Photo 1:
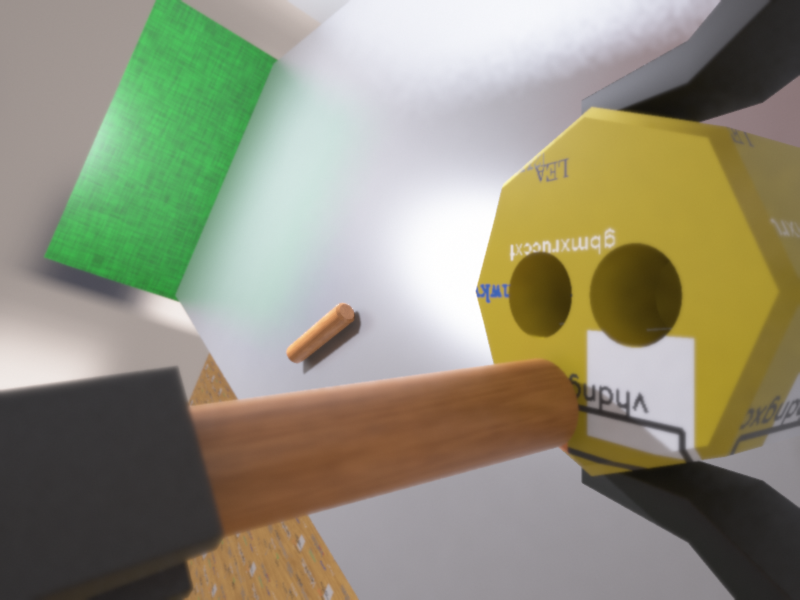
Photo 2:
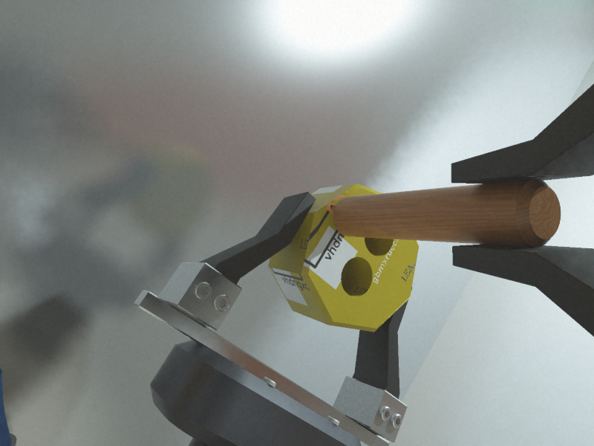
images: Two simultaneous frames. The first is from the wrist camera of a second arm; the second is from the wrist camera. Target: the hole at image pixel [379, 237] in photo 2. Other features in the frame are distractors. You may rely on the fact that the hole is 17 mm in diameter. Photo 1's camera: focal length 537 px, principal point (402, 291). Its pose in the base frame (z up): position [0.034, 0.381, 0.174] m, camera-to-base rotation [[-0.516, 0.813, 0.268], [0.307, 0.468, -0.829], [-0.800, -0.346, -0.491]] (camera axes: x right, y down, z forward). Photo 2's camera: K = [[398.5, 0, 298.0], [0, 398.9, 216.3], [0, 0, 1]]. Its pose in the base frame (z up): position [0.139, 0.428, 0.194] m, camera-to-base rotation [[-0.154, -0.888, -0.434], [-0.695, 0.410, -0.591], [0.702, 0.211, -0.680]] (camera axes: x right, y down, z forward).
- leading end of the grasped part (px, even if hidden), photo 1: (550, 401)
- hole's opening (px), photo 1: (538, 294)
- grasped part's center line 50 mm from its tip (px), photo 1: (297, 452)
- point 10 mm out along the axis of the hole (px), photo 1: (498, 295)
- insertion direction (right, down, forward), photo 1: [0.86, 0.00, 0.51]
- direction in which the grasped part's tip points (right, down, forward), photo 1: [0.85, -0.03, 0.53]
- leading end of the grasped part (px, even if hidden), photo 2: (347, 216)
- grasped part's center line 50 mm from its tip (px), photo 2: (440, 214)
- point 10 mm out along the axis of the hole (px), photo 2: (395, 237)
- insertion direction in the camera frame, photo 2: [-0.50, 0.01, 0.87]
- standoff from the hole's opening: 0.7 mm
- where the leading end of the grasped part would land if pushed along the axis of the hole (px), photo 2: (345, 216)
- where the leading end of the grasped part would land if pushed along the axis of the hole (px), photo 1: (553, 400)

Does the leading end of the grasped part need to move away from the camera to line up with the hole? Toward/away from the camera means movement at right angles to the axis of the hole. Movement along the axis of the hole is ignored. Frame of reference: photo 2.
yes

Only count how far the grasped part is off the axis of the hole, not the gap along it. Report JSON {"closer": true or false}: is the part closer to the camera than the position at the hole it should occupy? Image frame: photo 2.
{"closer": true}

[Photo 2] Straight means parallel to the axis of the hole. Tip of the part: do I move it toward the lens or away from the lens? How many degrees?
Toward the lens, 2°
